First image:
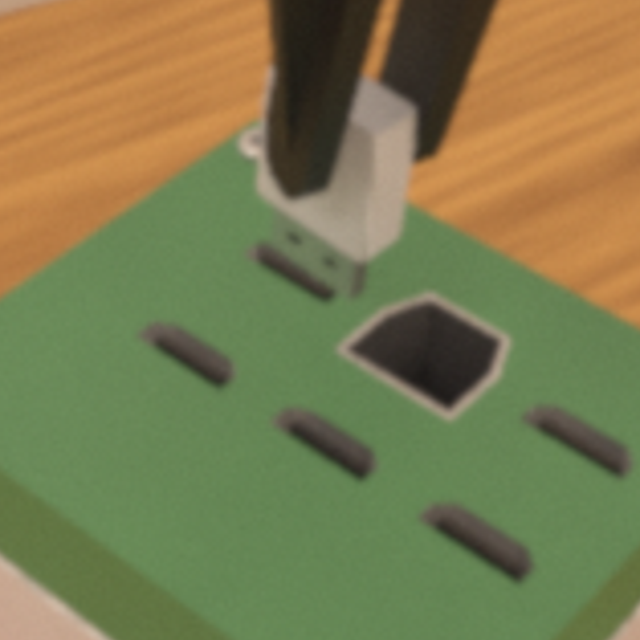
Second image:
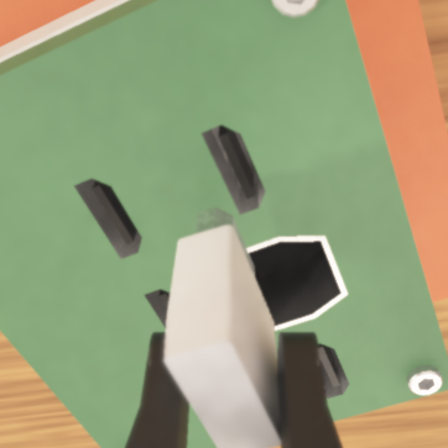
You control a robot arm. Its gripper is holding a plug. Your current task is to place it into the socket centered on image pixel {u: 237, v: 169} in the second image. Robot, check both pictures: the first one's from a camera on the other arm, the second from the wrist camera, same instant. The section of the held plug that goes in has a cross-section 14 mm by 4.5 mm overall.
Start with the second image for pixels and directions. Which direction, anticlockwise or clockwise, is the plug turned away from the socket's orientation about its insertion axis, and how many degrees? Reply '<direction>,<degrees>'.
clockwise,3
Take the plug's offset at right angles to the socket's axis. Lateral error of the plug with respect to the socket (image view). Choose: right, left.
Left
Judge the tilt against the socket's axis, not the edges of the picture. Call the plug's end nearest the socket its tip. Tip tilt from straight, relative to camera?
3° toward the camera.
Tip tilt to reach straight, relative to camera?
3° away from the camera.
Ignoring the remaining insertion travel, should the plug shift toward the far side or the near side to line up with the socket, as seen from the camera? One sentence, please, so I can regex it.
It should shift toward the near side.
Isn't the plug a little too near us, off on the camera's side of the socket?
No
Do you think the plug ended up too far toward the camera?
No
